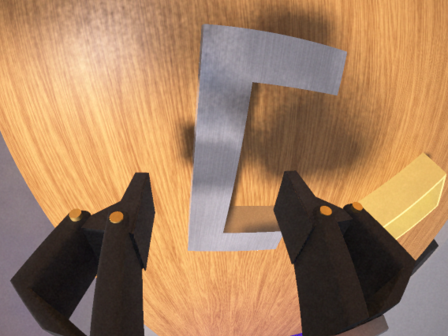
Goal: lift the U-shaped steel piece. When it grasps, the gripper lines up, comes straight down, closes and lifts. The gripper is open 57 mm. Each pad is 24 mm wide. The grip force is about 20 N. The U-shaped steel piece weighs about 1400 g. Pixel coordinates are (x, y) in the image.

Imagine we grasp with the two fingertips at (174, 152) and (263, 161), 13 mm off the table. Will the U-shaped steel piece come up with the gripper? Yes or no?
Yes
